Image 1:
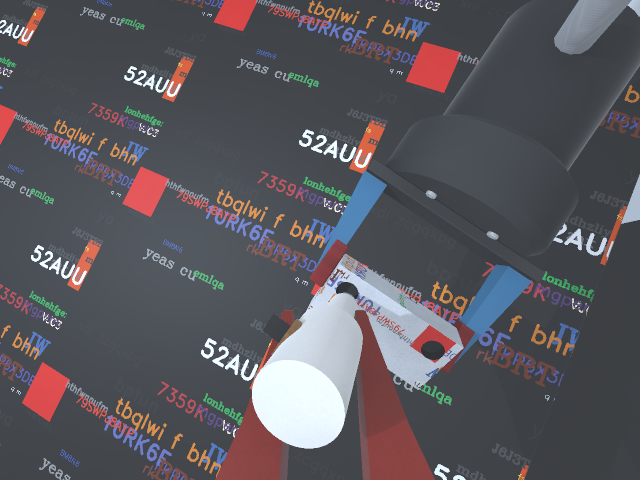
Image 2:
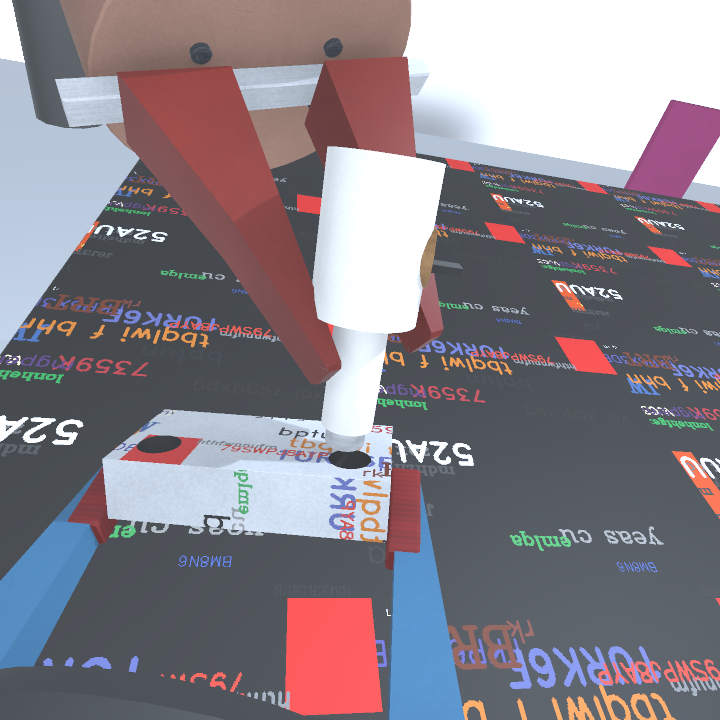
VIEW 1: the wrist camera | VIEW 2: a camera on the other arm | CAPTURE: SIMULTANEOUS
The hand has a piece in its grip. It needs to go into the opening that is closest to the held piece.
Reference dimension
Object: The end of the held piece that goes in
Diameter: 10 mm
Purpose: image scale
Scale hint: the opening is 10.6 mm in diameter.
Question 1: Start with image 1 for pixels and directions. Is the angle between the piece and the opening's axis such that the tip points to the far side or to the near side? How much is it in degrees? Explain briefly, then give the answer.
If it were straight, the piece would be seen about 30° from end-on
It's seen about 25° from end-on
Its rear end leans 30 - 25 = 5° to the near side, so its tip points to the far side
So: 5° to the far side
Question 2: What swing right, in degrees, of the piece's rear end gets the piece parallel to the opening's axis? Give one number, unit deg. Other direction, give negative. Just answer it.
4
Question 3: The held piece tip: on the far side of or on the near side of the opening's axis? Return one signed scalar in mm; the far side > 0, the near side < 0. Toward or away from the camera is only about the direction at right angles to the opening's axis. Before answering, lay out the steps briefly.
Image 1: tip at (345, 302), opening at (347, 292)
Image 2: tip at (344, 441), opening at (349, 458)
Let g be the gap along the axis, d the offset away from image 1's camera, and s the offset to the right in image 1
s ≈ 0.8 mm
In image 1 it looks 4.7 mm out along the axis: 0.47 g + 0.88 d = 4.7
In image 2 it looks 4.1 mm out along the axis: 0.89 g + 0.43 d - 0.11 s = 4.1
Solving: g = 2.9 mm, d = 3.8 mm
So: 3.8
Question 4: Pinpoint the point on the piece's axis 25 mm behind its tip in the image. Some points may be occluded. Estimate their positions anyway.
(333, 326)
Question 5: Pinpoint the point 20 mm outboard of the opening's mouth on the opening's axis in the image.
(340, 314)
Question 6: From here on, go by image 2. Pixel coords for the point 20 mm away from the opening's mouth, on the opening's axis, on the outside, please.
(353, 382)
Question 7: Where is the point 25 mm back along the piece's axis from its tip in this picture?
(357, 349)
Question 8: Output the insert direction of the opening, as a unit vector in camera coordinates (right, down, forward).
[-0.05, 0.96, 0.27]
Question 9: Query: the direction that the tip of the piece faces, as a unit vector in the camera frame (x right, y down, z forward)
[-0.14, 0.93, 0.34]
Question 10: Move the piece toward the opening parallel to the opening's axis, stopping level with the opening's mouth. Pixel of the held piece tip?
(343, 452)
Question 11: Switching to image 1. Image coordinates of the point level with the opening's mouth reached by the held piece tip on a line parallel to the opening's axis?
(346, 299)
